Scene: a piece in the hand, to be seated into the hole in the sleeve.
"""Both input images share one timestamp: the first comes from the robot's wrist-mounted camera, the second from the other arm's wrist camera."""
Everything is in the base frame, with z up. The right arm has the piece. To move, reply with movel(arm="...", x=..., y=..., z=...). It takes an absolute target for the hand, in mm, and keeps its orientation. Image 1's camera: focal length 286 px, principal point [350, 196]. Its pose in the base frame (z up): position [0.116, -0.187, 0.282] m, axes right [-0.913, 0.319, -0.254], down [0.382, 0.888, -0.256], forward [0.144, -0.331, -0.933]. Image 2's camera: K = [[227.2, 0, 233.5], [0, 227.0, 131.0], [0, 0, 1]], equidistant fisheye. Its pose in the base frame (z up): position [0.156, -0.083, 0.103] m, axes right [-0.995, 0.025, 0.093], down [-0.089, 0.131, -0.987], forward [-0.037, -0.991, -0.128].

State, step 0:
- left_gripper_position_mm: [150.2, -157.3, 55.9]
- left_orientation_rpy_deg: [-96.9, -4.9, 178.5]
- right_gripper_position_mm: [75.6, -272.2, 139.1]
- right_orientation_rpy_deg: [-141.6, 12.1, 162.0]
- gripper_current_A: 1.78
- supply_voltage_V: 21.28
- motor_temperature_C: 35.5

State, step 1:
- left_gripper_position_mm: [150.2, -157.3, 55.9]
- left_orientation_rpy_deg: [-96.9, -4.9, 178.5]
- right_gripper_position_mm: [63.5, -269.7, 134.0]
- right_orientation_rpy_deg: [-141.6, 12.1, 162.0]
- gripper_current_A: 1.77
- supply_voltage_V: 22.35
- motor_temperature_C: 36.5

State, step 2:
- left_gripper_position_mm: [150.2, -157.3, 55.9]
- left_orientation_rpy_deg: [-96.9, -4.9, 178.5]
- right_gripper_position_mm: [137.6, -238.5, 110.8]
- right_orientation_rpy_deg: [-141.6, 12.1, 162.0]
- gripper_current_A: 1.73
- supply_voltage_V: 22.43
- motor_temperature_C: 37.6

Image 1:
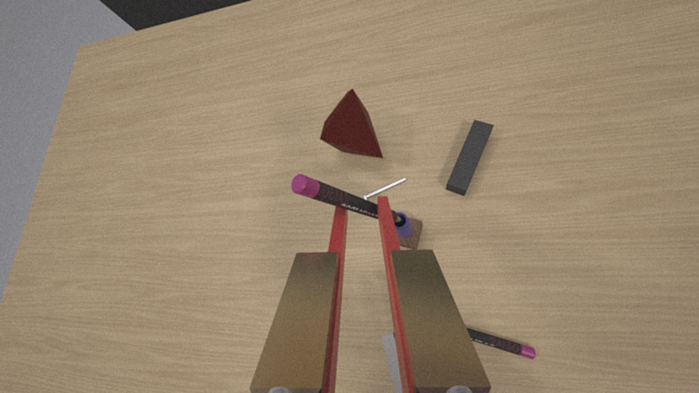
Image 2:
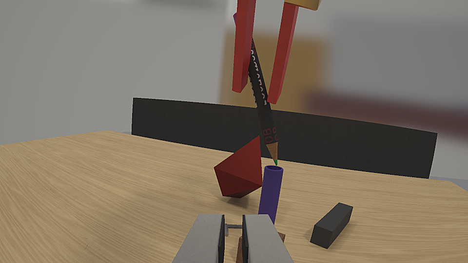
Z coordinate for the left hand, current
55.9
